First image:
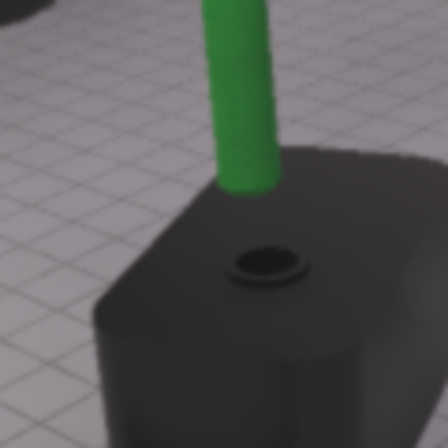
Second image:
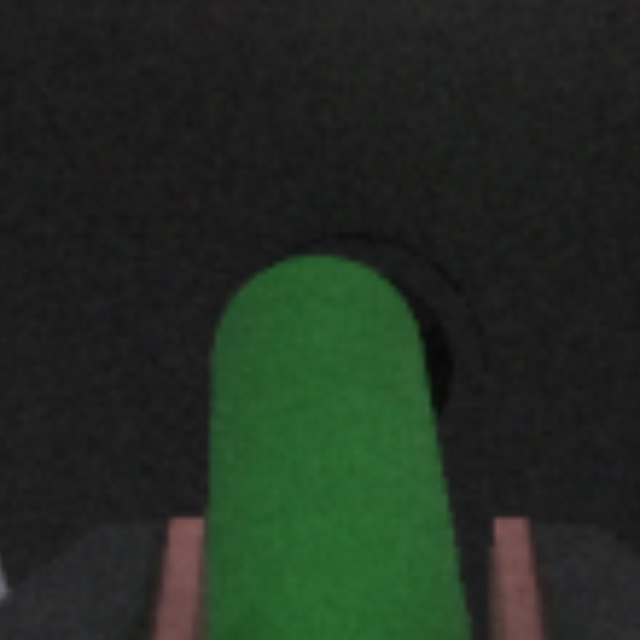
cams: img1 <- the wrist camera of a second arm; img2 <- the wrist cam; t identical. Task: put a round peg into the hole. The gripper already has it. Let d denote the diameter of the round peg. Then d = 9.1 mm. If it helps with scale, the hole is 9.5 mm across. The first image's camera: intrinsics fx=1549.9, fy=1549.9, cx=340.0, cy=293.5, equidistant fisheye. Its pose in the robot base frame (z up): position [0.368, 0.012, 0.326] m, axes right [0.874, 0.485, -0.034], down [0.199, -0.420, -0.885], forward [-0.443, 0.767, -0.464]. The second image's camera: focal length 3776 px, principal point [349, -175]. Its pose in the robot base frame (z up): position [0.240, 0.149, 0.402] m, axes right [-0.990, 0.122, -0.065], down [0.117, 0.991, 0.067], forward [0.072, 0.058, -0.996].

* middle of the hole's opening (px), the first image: [267, 261]
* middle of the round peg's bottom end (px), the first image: [250, 189]
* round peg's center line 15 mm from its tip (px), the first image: [241, 87]
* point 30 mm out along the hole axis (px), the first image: [255, 69]
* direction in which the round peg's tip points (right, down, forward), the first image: [0.07, 0.93, 0.36]
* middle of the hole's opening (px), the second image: [353, 367]
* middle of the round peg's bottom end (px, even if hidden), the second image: [316, 349]
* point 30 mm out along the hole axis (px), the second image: [305, 525]
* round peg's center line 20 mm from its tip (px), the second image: [326, 488]
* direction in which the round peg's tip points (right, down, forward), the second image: [-0.03, -0.13, 0.99]
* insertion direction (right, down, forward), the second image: [0.06, -0.07, 1.00]
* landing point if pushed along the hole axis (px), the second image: [336, 292]
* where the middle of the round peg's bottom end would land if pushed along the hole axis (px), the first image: [256, 271]
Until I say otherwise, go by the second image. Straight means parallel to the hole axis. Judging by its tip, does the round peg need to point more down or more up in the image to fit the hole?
down
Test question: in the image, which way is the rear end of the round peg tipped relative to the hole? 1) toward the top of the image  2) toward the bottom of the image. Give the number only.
2
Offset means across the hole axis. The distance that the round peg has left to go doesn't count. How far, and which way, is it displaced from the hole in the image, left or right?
0.8 mm left
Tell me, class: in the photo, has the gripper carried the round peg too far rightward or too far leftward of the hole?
It has carried it too far leftward.
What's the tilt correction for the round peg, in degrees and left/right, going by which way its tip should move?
5° right
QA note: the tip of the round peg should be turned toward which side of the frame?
Right
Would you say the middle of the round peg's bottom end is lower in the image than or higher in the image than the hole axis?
higher
